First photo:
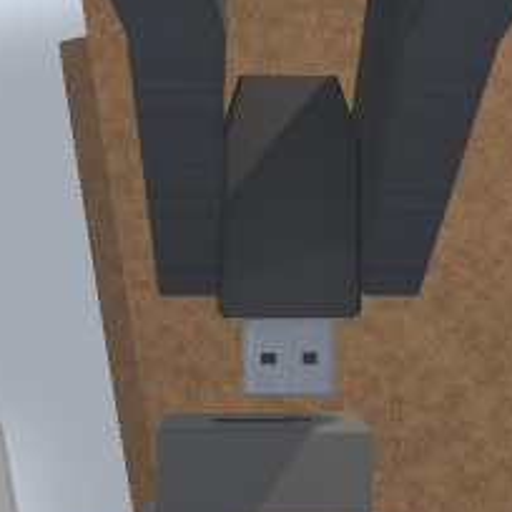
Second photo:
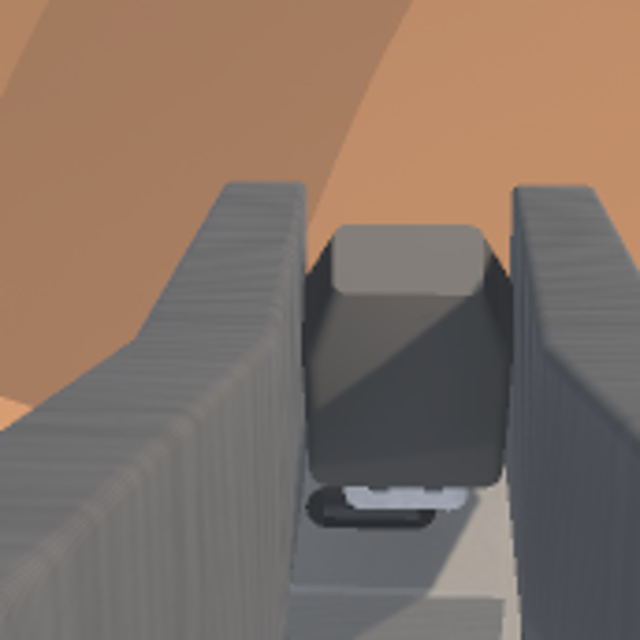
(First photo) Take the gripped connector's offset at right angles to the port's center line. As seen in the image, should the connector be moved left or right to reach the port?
Left
